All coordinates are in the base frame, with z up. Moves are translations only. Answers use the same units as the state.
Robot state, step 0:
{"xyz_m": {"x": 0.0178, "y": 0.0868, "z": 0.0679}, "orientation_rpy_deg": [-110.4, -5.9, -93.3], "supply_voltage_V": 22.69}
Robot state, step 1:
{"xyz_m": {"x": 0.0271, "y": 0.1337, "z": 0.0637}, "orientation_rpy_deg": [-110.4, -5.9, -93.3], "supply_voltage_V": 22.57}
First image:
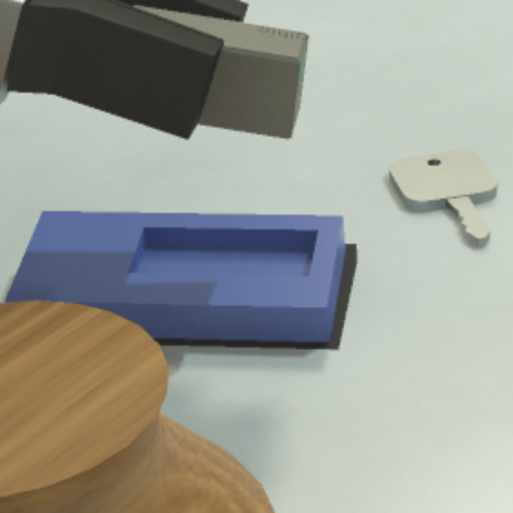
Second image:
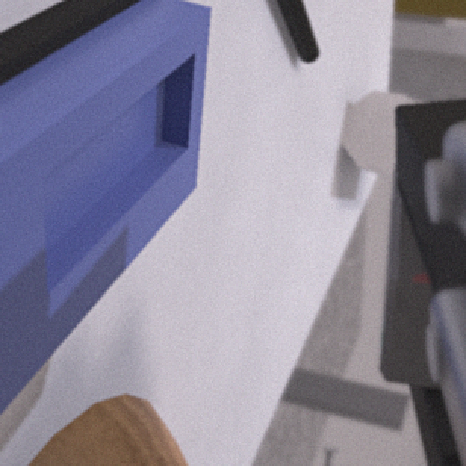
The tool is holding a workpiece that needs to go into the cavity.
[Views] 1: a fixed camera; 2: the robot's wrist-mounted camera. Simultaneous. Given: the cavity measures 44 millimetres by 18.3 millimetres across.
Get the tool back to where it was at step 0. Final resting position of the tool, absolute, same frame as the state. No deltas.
{"x": 0.0178, "y": 0.0868, "z": 0.0679}
